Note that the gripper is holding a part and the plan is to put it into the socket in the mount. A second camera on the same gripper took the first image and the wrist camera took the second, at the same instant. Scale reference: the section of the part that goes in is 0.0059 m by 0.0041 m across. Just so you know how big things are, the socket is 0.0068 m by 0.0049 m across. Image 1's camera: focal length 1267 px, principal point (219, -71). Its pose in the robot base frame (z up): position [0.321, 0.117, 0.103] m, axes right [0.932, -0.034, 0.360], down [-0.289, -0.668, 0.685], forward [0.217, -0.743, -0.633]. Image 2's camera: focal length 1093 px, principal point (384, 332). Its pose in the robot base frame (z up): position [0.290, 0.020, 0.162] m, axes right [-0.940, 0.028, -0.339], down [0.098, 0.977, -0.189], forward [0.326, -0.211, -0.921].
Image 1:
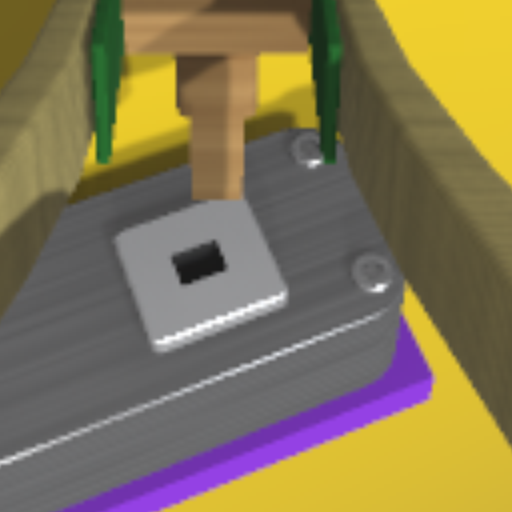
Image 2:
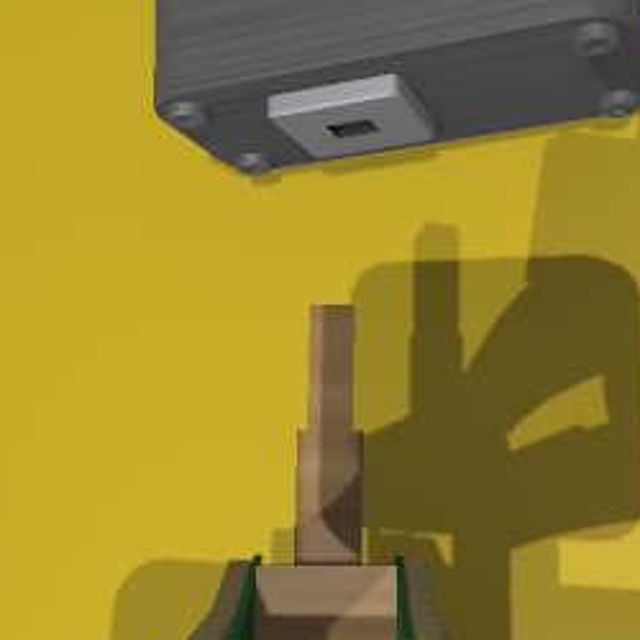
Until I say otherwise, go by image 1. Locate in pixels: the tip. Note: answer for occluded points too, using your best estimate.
(217, 185)

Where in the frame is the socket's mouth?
(199, 262)

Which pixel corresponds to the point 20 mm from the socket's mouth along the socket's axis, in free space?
(191, 187)

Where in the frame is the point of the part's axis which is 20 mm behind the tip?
(216, 85)

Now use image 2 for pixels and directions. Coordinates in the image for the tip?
(332, 308)

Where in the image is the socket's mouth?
(353, 129)

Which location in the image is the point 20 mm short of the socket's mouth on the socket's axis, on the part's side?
(356, 262)

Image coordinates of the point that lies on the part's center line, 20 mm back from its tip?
(329, 456)

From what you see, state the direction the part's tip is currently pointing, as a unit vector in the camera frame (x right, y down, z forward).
[0.01, -0.98, 0.20]

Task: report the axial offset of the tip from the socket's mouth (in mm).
27.5

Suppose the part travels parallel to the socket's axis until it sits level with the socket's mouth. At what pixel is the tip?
(328, 117)

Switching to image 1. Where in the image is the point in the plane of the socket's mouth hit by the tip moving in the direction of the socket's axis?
(224, 290)

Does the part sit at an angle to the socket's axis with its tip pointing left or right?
left

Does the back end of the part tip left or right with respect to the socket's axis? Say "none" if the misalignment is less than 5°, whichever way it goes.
none

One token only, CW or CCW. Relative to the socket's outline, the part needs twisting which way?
CCW

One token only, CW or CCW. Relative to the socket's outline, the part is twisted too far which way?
CW

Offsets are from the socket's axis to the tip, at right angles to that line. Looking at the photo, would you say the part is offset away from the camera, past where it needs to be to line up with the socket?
No

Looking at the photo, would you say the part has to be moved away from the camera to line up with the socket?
Yes

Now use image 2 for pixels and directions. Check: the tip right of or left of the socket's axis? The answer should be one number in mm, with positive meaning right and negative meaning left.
-3.5

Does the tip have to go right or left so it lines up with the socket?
right
